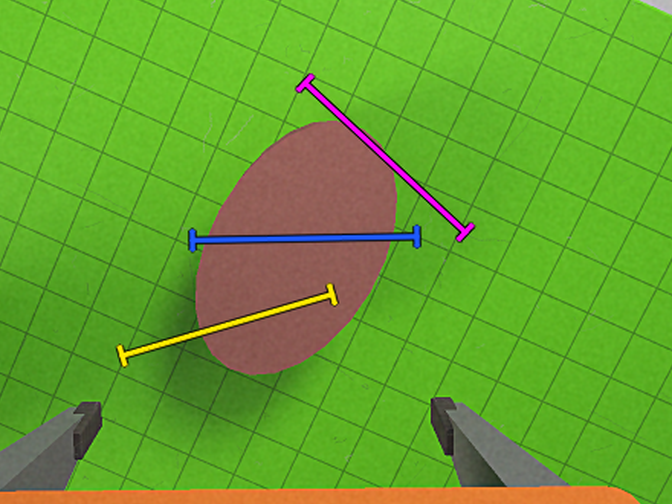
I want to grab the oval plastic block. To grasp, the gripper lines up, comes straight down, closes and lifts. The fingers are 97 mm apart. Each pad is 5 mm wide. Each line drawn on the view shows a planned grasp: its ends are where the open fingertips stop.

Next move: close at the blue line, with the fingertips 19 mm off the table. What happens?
It's held firmly, and lifts cleanly.
